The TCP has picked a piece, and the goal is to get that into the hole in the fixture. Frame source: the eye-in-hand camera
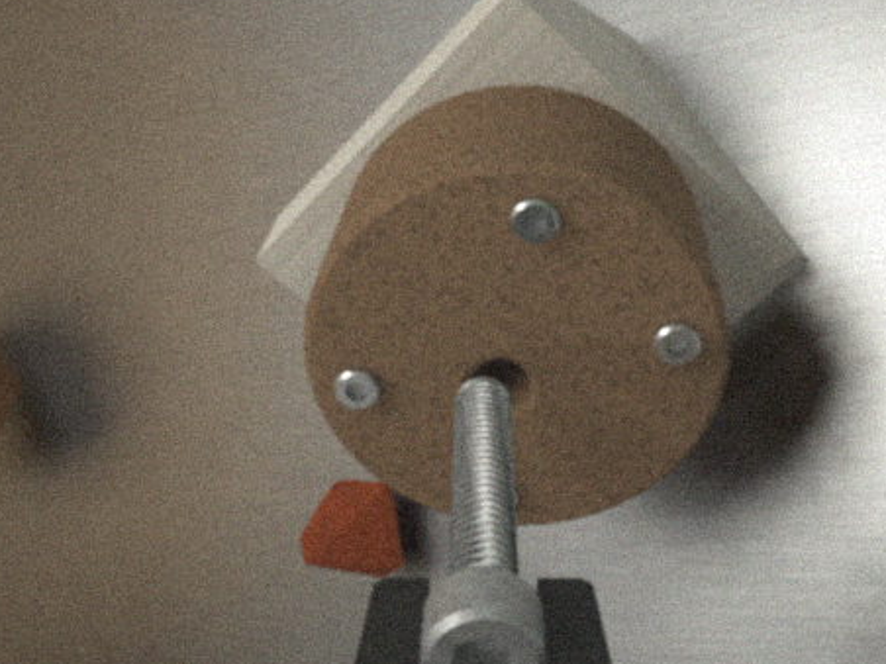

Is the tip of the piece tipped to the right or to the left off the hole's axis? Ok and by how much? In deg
Left, 3°
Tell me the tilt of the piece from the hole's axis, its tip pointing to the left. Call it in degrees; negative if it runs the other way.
3
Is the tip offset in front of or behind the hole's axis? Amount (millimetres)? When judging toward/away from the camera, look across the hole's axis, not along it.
In front, 3.3 mm
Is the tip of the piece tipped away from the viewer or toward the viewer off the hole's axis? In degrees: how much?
Away, 5°
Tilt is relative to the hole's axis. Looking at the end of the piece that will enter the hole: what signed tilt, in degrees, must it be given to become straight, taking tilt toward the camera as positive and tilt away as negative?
5°
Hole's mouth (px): (500, 389)
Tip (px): (483, 400)
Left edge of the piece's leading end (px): (456, 398)
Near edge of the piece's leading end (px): (485, 376)
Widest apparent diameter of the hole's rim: 60 px
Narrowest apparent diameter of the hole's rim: 50 px
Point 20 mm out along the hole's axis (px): (493, 473)
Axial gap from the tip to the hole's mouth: 8.0 mm
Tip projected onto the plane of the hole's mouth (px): (486, 369)
